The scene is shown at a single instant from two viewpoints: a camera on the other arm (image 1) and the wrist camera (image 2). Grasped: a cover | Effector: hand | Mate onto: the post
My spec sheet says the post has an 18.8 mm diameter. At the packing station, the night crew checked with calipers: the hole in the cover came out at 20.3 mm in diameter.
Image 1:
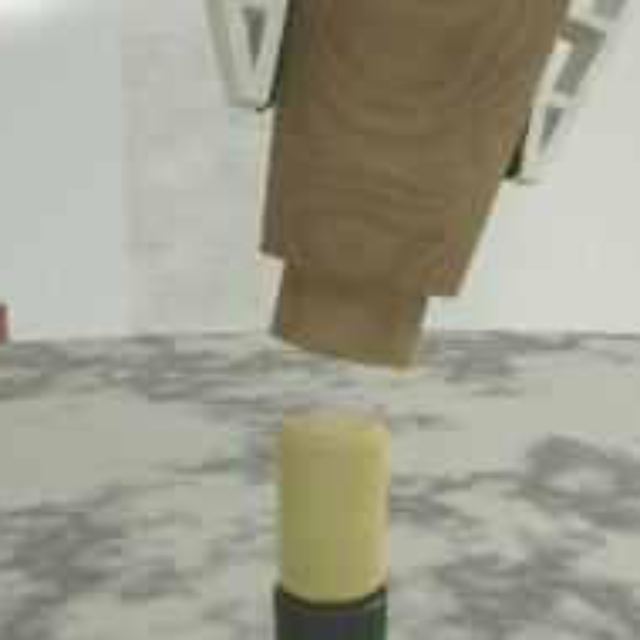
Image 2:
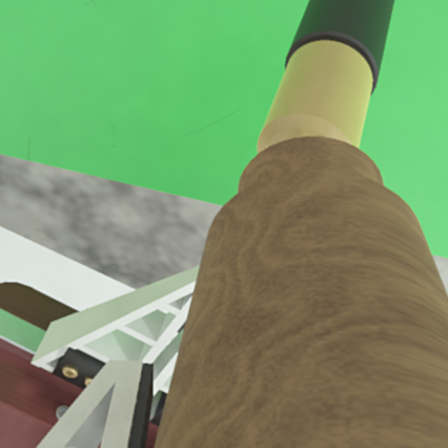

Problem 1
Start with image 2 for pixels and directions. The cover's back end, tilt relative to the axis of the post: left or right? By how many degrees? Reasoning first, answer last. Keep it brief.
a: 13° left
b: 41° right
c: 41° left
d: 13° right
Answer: Leading end at (310, 190)
30 mm back along its center line: (319, 341)
If it were straight, that would be at (271, 330)
The difference has a component of 49.9 px right
At about 7.21 px/mm, that's 49.9 / 7.21 = 6.9 mm
Its back end leans asin(6.9 / 30) = 13° that way, so its leading end points left
Answer: d
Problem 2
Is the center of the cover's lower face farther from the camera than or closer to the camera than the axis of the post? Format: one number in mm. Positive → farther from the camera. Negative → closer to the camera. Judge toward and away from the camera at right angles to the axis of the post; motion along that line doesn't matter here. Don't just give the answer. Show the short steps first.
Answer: Image 2: leading end at (310, 190), post at (303, 161)
Image 1: leading end at (340, 348), post at (331, 422)
Let g be the gap along the axis, d the offset away from image 2's camera, and s the offset to the right in image 2
s ≈ 2.7 mm
In image 2 it looks 4.5 mm out along the axis: 0.65 g + 0.76 d - 0.01 s = 4.5
In image 1 it looks 12.5 mm out along the axis: 0.96 g - 0.26 d + 0.08 s = 12.5
Solving: g = 11.7 mm, d = -4.0 mm
Answer: -4.0
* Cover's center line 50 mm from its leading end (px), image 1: (409, 64)
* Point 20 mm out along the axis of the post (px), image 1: (332, 305)
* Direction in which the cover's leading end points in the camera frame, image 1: [-0.23, 0.92, 0.31]
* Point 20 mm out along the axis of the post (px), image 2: (280, 236)
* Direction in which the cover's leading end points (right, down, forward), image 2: [0.02, -0.58, 0.82]
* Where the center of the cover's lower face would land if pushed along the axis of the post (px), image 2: (322, 149)
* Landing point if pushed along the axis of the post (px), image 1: (339, 414)
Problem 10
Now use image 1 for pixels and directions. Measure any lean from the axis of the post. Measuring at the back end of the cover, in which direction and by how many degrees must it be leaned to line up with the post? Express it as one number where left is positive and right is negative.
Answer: +13°
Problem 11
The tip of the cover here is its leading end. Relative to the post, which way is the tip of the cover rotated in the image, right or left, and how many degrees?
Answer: Left, 13 degrees
